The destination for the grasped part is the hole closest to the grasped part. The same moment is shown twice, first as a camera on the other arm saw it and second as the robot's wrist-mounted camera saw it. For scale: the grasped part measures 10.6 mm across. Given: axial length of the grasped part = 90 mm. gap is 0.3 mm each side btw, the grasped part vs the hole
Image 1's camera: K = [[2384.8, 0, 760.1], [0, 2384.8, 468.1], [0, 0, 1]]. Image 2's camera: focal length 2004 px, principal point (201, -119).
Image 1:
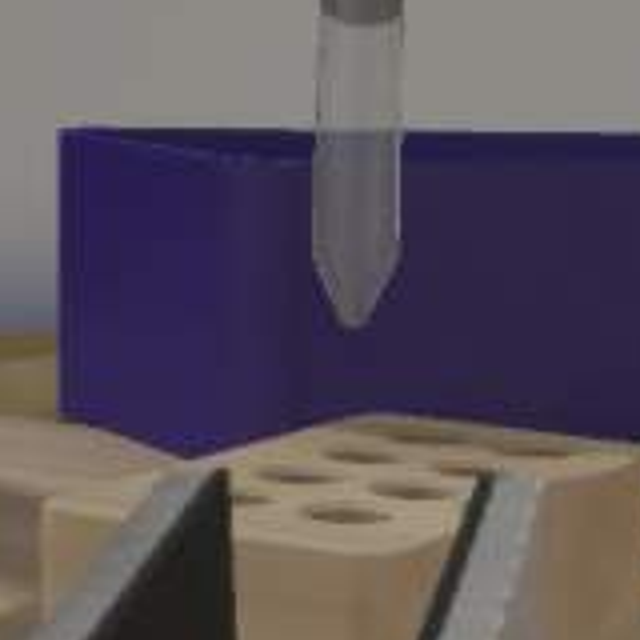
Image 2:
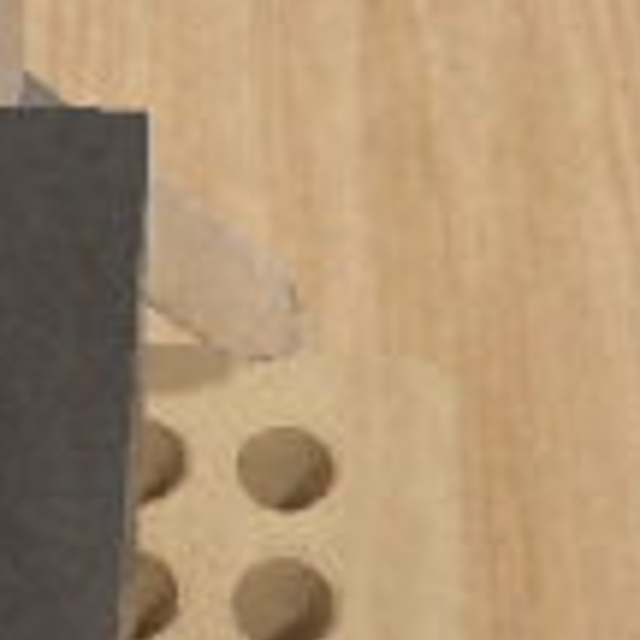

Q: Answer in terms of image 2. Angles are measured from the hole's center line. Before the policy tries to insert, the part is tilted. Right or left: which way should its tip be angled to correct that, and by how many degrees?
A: Left, 27 degrees

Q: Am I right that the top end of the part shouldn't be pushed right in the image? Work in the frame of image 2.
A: No

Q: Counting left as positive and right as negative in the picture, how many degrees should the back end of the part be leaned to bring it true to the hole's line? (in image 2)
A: -27°

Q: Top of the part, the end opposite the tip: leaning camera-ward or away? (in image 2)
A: Camera-ward

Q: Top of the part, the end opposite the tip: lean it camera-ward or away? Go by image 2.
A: Away

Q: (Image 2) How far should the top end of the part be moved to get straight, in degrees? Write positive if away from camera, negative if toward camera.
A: +19°
